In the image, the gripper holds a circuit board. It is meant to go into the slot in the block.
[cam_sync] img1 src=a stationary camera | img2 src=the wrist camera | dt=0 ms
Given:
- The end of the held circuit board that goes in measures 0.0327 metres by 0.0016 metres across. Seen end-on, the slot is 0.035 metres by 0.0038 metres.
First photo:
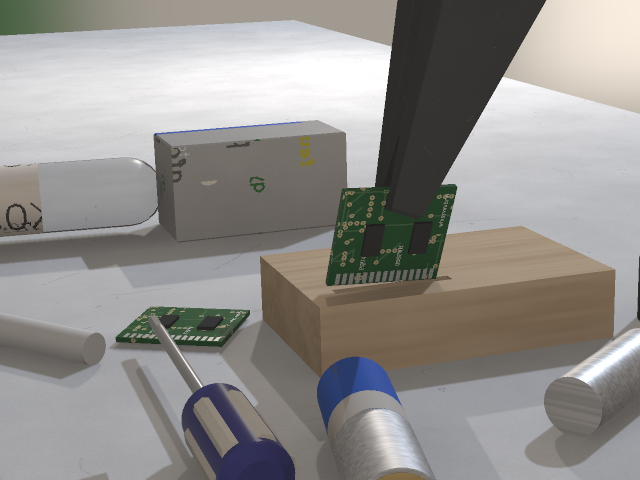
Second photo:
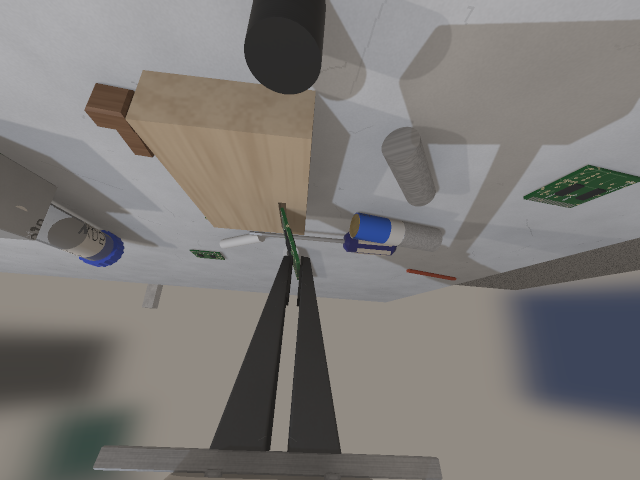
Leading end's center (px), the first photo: [381, 281]
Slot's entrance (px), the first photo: [392, 284]
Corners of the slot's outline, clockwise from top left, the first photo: [331, 290], [447, 275], [452, 279], [336, 293]
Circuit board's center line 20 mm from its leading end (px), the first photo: [393, 221]
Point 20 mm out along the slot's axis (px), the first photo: [391, 215]
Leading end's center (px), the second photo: [283, 221]
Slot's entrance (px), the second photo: [283, 217]
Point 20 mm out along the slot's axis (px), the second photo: [279, 251]
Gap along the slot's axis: 1 mm
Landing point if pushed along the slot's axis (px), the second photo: [283, 219]
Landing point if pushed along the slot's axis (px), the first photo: [381, 285]
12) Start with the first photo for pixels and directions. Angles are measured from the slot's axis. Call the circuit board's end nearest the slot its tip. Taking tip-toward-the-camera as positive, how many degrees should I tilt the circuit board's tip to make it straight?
19 degrees
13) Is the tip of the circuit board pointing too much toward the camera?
No
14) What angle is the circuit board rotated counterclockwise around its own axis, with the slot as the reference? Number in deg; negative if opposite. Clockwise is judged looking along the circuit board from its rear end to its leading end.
0
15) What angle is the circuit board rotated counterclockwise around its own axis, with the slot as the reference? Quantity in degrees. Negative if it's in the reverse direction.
0
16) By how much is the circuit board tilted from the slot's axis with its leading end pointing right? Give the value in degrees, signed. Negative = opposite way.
-11
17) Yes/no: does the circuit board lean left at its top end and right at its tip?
no
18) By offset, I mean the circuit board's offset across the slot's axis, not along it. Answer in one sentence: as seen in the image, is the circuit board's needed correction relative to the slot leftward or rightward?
Its needed correction is rightward.
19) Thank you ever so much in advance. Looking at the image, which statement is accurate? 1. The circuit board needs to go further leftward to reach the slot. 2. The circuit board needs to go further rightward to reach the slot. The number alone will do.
2
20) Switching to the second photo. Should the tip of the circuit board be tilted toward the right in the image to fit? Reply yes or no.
yes
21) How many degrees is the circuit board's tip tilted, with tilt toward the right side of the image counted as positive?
-21°
